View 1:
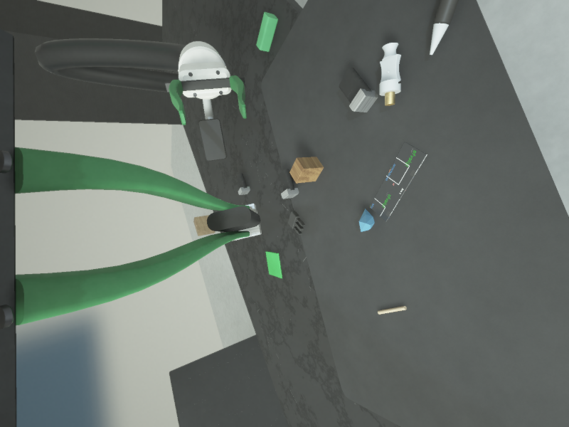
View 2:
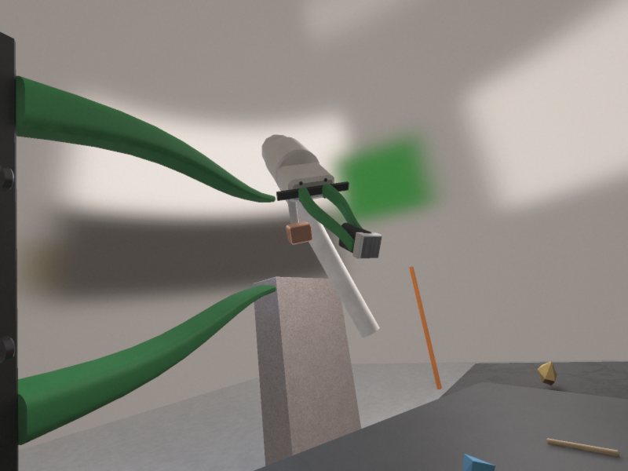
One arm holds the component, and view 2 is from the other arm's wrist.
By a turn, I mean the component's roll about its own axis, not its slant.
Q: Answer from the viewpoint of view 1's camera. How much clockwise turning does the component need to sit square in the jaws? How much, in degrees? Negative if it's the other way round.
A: +13
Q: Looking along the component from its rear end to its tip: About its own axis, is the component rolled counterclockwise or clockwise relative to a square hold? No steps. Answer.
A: Counterclockwise
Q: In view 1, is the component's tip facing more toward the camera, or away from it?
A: Away
